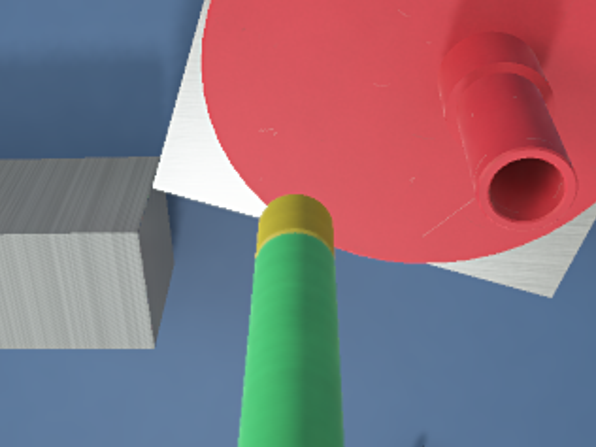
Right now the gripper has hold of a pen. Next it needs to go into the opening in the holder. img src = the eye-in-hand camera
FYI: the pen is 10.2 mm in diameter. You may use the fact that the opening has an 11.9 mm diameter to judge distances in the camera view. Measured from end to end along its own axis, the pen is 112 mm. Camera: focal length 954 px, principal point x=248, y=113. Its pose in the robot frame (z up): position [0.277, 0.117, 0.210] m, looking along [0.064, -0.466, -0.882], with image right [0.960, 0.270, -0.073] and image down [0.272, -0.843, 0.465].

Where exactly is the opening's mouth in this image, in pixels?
x=527, y=191

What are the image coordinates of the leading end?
x=295, y=223

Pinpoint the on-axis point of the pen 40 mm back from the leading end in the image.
x=291, y=424

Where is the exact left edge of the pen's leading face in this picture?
x=266, y=227

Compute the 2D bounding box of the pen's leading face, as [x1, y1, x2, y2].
[266, 197, 325, 249]

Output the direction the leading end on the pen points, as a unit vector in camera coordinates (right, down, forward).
[0.06, -0.39, 0.92]

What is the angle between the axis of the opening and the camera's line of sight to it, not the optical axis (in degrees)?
34 deg

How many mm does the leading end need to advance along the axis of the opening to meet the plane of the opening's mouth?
22.4 mm

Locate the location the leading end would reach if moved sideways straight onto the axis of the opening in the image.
x=556, y=277

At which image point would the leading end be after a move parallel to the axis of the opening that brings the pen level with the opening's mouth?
x=300, y=143

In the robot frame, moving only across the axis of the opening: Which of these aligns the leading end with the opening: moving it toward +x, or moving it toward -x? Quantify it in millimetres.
+x, 37.0 mm

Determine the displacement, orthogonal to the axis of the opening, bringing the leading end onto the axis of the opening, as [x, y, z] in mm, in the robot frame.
[37.0, 2.9, 0.0]

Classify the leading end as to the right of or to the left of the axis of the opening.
left

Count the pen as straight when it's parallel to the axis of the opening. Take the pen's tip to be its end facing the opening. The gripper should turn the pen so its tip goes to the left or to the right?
So the tip goes to the right.

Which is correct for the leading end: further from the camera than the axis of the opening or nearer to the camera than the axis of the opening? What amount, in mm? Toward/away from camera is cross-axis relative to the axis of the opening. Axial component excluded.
nearer, 14.7 mm

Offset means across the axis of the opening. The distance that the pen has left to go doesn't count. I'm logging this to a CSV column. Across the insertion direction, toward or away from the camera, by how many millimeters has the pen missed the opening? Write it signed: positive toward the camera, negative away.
14.7

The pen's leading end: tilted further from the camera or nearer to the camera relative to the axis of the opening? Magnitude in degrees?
further, 4 deg

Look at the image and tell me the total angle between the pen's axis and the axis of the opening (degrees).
5 deg
